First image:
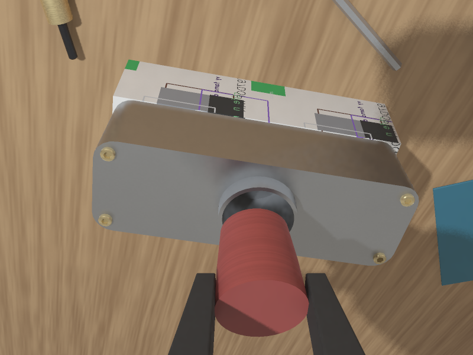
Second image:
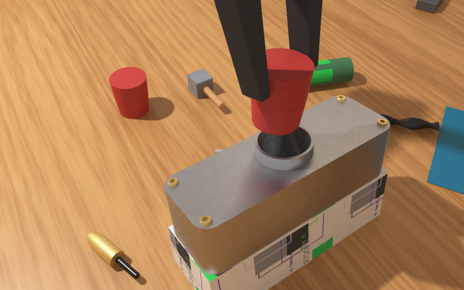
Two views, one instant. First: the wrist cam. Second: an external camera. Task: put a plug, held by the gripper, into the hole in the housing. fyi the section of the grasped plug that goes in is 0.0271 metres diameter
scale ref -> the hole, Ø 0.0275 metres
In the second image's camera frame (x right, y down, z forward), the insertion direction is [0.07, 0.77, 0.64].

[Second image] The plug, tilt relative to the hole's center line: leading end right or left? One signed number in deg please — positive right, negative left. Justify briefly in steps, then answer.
Leading end at [275, 119]
30 mm back along its center line: [281, 68]
If it were straight, that would be at [275, 66]
The difference has a component of 6.6 px right
At about 2.2 px/mm, that's 6.6 / 2.2 = 3.0 mm
Its back end leans asin(3.0 / 30) = 6° that way, so its leading end points left
Final answer: -6
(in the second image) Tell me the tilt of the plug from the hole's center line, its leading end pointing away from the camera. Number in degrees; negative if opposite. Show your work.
Leading end at [275, 119]
30 mm back along its center line: [281, 68]
If it were straight, that would be at [275, 66]
The difference has a component of 1.0 px towards the camera
At about 1.11 px/mm, that's 1.0 / 1.11 = 0.9 mm
Its back end leans asin(0.9 / 30) = 2° that way, so its leading end points away from the camera
Final answer: 2
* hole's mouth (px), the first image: [258, 220]
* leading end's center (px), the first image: [254, 233]
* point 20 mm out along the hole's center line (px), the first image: [260, 256]
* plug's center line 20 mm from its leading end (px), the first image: [258, 278]
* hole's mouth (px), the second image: [284, 139]
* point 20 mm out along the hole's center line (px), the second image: [284, 108]
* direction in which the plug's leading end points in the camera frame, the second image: [-0.02, 0.74, 0.67]
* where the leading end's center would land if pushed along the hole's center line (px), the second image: [275, 138]
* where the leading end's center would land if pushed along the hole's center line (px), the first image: [253, 212]
